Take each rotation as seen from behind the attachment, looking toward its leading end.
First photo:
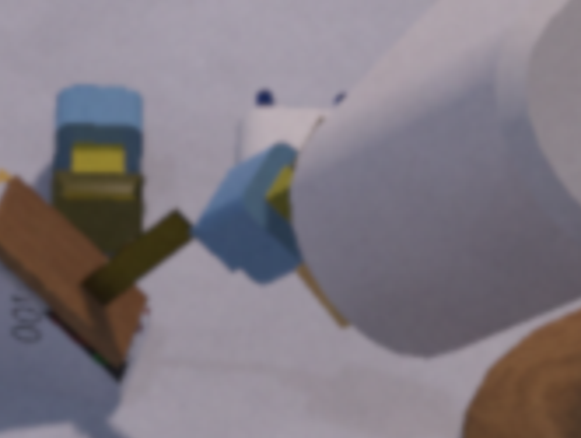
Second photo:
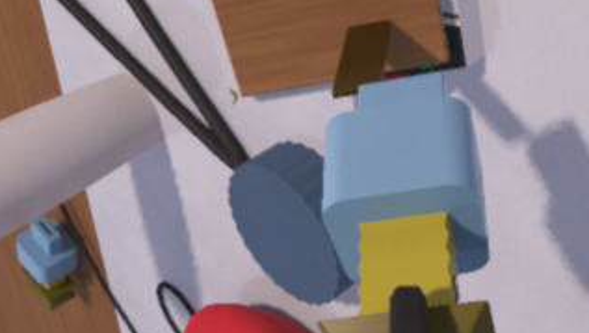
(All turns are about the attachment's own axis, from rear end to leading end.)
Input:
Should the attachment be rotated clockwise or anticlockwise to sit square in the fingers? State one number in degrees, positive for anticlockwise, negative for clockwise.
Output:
-10

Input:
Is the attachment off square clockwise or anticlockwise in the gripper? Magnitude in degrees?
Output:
10 degrees anticlockwise
